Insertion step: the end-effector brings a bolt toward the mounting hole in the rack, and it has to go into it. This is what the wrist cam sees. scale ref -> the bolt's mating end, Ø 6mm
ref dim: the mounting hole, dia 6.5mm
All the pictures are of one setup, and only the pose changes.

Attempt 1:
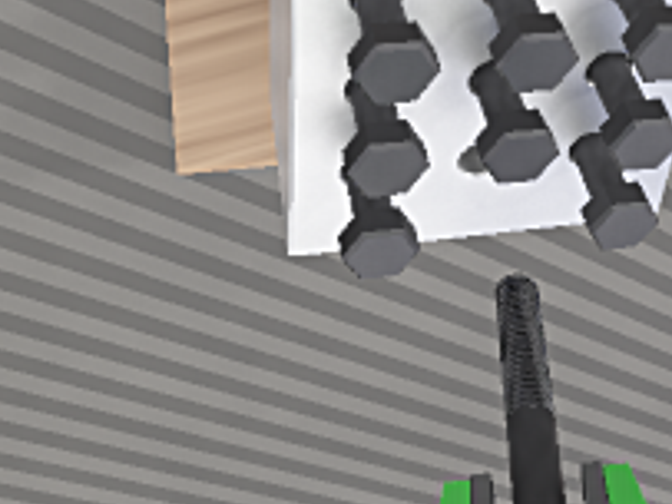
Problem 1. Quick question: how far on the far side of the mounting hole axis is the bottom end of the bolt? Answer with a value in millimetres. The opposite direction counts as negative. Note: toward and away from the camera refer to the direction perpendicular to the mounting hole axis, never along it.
3.5
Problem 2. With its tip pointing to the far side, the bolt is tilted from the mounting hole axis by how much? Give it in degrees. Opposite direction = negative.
13.5
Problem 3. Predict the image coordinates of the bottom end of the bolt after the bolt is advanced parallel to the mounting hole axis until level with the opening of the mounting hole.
(480, 176)

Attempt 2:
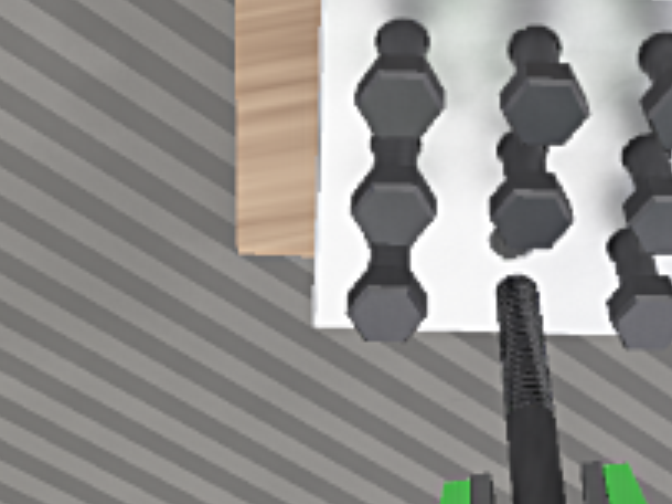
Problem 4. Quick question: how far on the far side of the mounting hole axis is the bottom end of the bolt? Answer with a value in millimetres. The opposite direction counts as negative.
0.0
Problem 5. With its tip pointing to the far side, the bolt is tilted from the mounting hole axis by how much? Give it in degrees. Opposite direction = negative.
0.0
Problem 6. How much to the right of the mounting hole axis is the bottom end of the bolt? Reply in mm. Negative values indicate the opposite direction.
0.0
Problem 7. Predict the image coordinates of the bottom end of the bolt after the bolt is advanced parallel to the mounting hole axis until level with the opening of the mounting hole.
(511, 242)

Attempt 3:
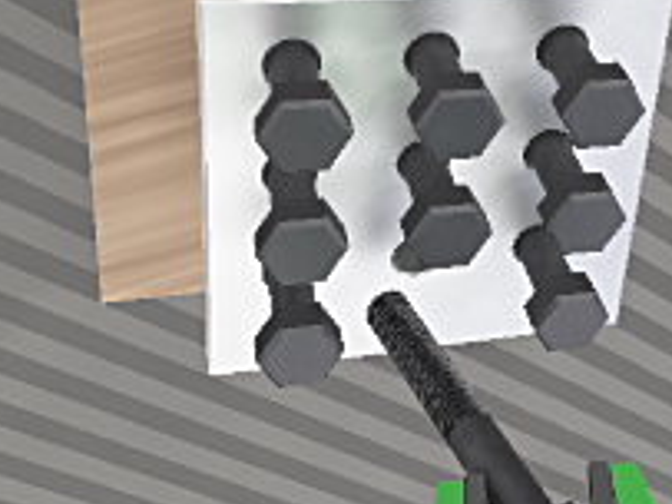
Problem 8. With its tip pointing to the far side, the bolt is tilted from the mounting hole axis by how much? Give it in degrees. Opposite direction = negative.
-4.9
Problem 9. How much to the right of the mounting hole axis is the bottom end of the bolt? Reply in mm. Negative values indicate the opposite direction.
-5.8
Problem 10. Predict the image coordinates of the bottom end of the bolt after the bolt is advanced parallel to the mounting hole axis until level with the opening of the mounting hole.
(375, 270)

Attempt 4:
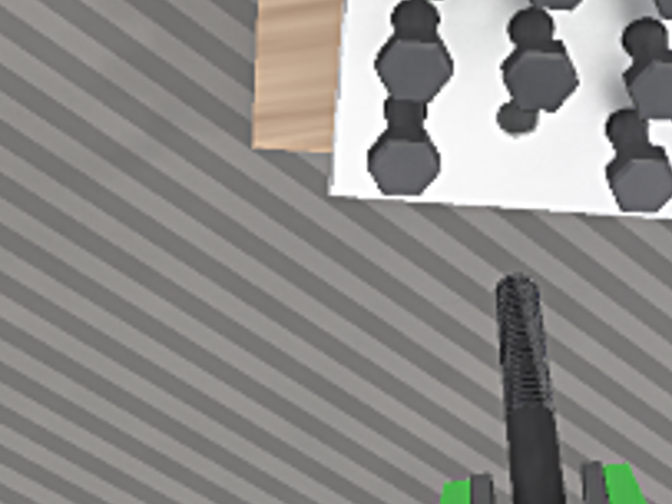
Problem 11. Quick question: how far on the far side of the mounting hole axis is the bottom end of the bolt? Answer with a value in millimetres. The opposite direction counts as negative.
8.8
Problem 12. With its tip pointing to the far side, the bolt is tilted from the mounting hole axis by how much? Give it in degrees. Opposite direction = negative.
0.0
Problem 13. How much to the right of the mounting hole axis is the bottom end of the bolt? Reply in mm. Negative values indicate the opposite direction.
-3.0
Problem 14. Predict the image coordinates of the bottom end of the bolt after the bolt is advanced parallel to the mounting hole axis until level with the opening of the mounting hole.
(503, 167)
